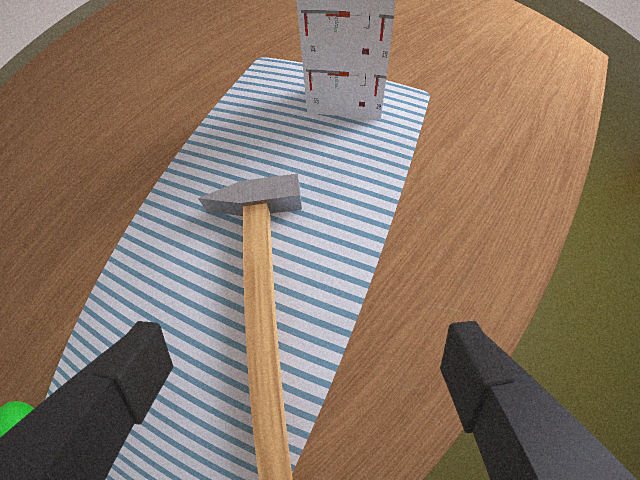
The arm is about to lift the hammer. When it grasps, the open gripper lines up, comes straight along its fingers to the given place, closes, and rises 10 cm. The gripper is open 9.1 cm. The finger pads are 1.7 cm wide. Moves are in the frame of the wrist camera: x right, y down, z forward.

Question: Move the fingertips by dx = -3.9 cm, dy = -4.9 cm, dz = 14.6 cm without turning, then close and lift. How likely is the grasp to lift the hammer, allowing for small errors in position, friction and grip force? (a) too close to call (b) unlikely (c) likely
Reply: c

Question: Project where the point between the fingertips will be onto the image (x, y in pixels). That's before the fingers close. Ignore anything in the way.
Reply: (259, 221)
